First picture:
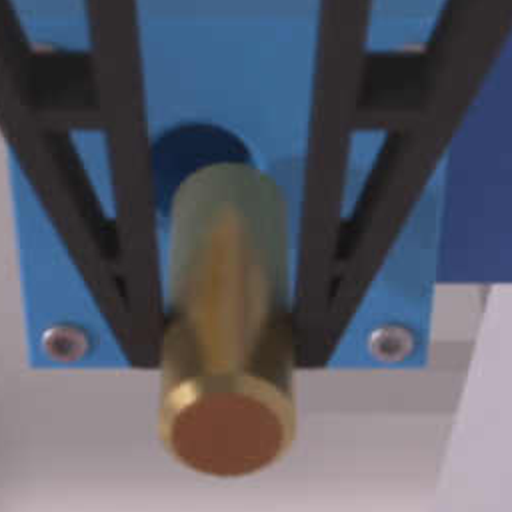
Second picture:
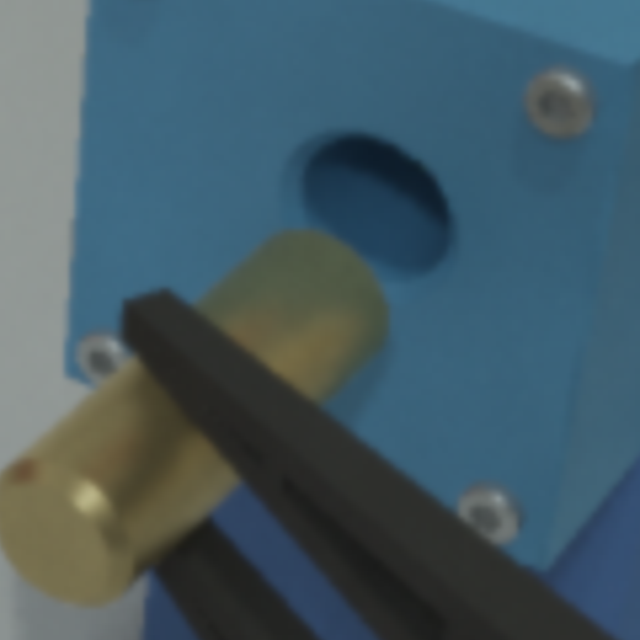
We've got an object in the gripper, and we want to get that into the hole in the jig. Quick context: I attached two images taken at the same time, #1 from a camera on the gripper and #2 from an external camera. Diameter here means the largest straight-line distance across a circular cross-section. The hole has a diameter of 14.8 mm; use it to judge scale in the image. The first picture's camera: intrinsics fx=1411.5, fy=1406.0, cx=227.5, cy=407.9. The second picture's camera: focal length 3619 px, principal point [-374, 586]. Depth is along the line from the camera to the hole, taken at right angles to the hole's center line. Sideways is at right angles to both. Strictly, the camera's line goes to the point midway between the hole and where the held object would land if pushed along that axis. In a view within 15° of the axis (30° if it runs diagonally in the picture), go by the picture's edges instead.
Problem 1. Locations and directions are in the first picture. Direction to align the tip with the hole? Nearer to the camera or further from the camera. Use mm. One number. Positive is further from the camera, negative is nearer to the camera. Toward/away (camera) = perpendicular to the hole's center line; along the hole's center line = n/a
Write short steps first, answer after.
The first picture: tip at [229, 207], hole at [199, 181]
The second picture: tip at [327, 292], hole at [367, 218]
Let g be the gap along the axis, d the offset away from the first picture's camera, and s the offset to the right in the first picture
s ≈ 3.8 mm
In the first picture it looks 3.0 mm out along the axis: 0.47 g + 0.88 d - 0.02 s = 3.0
In the second picture it looks 7.0 mm out along the axis: 0.66 g + 0.35 d + 0.66 s = 7.0
Solving: g = 6.9 mm, d = -0.2 mm
So: 0.2
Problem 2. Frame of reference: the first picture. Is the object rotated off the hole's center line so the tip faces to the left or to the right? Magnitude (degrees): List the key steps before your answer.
Tip at [229, 207]
30 mm back along its center line: [227, 357]
If it were straight, that would be at [229, 345]
The difference has a component of 1.2 px to the left
At about 9.37 px/mm, that's 1.2 / 9.37 = 0.1 mm
Its rear end leans asin(0.1 / 30) = 0° that way
So: 0°
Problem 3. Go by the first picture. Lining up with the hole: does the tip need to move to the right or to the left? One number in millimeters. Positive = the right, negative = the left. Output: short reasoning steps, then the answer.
Tip at [229, 207], hole at [199, 181]
Gap along the axis ≈ 6.9 mm
Pushed straight in, it lands at [229, 180]
Its miss has a component of 29.7 px to the right
Scale that way ≈ 7.86 px/mm
Offset = 29.7 / 7.86 = 3.8 mm
So: -3.8
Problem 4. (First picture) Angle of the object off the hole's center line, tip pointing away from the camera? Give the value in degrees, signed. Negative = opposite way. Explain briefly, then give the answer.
Tip at [229, 207]
30 mm back along its center line: [227, 357]
If it were straight, that would be at [229, 345]
The difference has a component of 12.4 px further from the camera
At about 7.66 px/mm, that's 12.4 / 7.66 = 1.6 mm
Its rear end leans asin(1.6 / 30) = 3° that way, so its tip points nearer to the camera
So: -3
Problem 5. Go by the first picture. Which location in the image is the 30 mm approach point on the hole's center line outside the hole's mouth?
[194, 310]
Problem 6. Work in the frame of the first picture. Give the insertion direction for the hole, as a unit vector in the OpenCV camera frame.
[0.00, -0.61, 0.80]
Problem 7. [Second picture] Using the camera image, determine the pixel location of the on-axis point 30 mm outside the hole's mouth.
[197, 393]
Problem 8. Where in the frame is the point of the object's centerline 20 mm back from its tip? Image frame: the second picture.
[203, 404]
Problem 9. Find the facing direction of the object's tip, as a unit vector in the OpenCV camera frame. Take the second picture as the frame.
[0.64, -0.52, 0.57]
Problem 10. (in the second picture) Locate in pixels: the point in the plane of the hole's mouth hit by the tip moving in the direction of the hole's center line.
[364, 253]
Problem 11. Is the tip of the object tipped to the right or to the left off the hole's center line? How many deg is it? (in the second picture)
3° right
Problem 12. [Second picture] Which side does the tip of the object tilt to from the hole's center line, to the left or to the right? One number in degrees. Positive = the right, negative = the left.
3
